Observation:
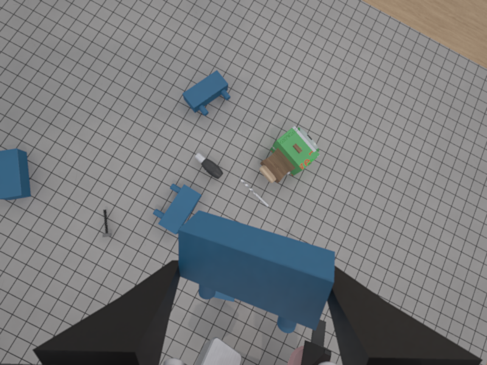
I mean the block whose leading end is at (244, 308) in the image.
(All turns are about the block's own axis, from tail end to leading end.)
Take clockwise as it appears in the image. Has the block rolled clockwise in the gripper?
yes
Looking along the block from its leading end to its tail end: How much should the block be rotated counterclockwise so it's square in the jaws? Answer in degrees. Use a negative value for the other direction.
-19
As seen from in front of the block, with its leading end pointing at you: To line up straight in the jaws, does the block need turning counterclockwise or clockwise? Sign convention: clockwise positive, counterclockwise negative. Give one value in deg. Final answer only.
19
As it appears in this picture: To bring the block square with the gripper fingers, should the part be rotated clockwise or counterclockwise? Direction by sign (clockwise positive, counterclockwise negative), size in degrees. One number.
-19
